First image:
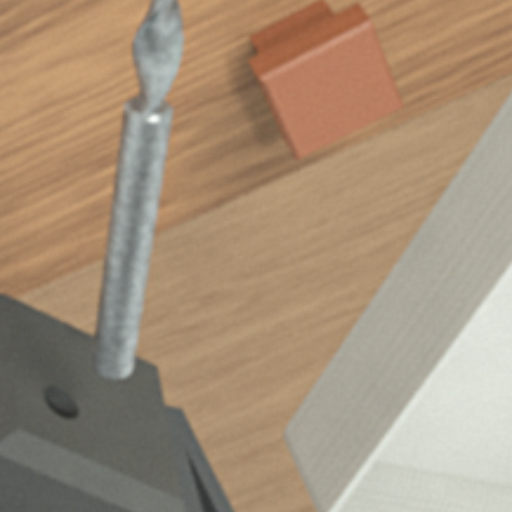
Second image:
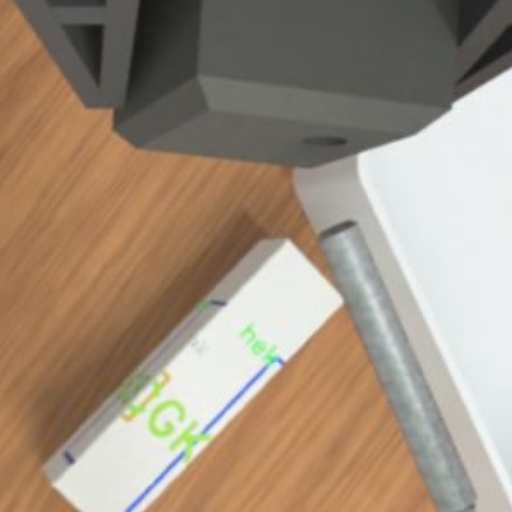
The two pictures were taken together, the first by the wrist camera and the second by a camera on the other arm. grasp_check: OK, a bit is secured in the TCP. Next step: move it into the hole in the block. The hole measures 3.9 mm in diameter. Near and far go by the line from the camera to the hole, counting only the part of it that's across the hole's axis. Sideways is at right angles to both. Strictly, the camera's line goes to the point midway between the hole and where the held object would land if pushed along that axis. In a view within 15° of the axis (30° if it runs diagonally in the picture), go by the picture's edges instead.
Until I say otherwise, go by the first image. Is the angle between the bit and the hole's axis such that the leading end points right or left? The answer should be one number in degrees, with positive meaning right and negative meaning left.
25
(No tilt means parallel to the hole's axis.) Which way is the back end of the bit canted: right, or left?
It's canted left.
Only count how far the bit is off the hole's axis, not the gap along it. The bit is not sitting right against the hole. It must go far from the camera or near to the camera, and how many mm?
Far from the camera, by 2.2 mm.
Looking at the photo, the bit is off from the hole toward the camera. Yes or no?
Yes
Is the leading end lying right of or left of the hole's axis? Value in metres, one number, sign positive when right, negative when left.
0.0011
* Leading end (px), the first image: (111, 367)
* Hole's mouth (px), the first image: (61, 402)
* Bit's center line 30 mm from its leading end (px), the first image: (154, 63)
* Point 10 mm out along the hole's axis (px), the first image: (127, 331)
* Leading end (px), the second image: (334, 227)
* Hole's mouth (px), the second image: (324, 141)
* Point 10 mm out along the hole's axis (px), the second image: (316, 259)
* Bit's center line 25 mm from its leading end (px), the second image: (451, 491)
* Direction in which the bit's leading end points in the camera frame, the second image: [-0.43, -0.89, -0.14]
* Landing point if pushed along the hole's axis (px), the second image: (341, 136)
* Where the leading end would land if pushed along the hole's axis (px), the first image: (61, 420)
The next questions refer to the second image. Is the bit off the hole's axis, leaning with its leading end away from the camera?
No
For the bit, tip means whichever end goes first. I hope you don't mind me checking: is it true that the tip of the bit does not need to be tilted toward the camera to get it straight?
Yes
